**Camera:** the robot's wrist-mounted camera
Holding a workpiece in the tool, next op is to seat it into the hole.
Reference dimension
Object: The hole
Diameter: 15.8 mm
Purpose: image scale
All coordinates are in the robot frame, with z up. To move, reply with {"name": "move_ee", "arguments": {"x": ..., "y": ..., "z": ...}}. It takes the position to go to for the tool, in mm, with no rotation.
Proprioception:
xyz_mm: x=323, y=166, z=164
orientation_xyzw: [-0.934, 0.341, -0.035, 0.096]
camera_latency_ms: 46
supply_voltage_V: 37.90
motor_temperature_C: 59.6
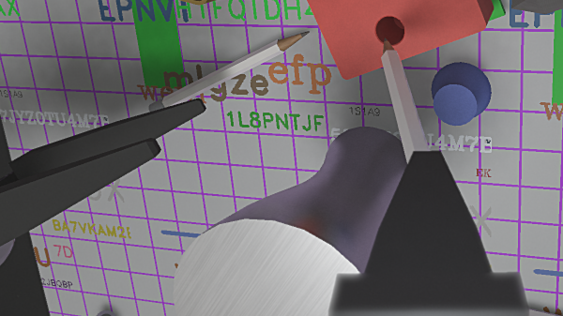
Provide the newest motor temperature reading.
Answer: 59.6 C
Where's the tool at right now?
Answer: x=323, y=166, z=164
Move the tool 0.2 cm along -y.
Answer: {"name": "move_ee", "arguments": {"x": 323, "y": 164, "z": 164}}
